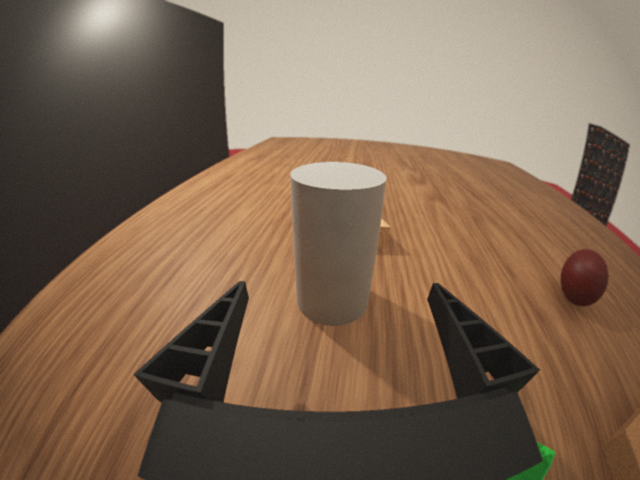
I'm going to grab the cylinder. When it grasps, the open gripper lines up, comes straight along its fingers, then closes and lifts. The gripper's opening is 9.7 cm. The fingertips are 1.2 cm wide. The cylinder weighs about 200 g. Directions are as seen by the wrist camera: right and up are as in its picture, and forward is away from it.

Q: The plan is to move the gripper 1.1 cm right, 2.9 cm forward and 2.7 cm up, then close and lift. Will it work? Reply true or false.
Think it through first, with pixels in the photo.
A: Open fingertips: (276, 238) and (428, 240)
Their height above the table: 5.6 cm
Way in: clear.
The fingers overlap it by 2.1 cm from their tips.
Width at the pads: 5.1 cm
Once gripped, the pads press on it about 15° from head-on.
Weight: about 200 g
Center of mass: (335, 245)
The pads can hold that.
Answer: true

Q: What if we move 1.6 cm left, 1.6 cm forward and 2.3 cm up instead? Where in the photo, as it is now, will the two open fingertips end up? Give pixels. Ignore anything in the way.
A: (227, 244) and (394, 247)

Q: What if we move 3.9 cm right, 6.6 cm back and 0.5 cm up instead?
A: (326, 321) and (575, 298)
